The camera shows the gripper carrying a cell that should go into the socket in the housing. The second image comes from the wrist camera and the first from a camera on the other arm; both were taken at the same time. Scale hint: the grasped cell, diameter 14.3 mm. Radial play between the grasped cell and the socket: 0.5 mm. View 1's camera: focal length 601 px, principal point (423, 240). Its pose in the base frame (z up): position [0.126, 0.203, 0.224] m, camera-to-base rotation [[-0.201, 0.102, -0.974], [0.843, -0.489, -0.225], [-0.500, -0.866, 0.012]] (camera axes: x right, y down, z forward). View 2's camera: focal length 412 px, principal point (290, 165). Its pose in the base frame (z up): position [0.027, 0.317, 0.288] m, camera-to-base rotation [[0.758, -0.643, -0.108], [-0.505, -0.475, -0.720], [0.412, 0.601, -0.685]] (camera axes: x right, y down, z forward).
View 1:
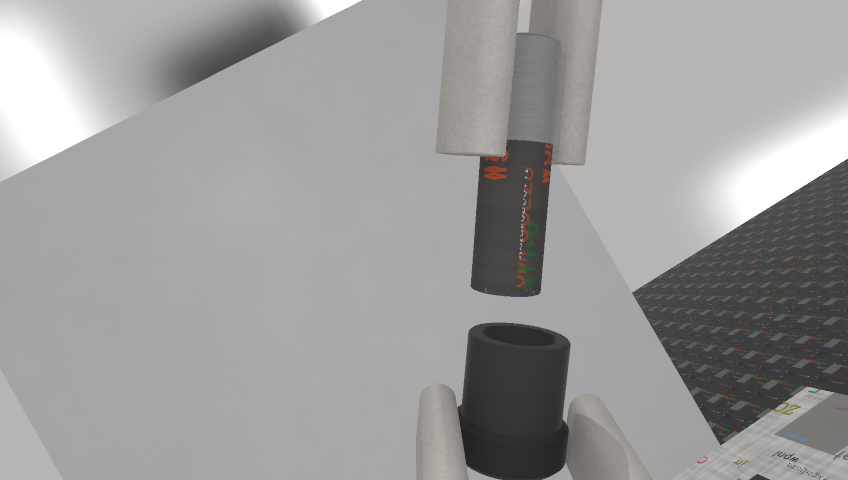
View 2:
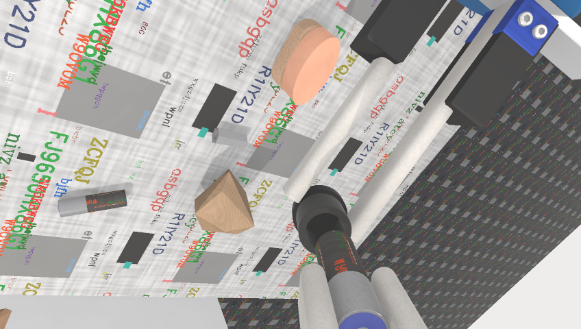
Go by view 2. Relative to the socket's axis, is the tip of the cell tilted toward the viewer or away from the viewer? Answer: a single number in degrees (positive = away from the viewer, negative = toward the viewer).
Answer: -1

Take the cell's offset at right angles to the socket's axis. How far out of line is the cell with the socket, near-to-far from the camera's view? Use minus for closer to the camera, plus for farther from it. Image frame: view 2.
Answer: +3 mm

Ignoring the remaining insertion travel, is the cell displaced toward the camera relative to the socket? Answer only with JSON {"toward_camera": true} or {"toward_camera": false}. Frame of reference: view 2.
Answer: {"toward_camera": false}
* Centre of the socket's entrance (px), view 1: (519, 335)
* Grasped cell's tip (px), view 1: (505, 290)
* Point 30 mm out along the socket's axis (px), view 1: (533, 189)
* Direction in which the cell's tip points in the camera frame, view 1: [-0.06, 0.99, 0.09]
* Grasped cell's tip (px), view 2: (334, 247)
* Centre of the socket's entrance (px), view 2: (325, 231)
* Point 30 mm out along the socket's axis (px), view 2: (336, 267)
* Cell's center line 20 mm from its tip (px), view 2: (343, 275)
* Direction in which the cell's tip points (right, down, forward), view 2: [-0.04, -0.25, 0.97]
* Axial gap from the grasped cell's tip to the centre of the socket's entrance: 9 mm
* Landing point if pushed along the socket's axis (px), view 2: (331, 238)
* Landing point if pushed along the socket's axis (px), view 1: (501, 332)

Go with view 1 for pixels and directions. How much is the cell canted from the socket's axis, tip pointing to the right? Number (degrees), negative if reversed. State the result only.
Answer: +1

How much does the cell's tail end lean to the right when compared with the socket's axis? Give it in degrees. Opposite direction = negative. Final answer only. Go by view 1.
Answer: -1
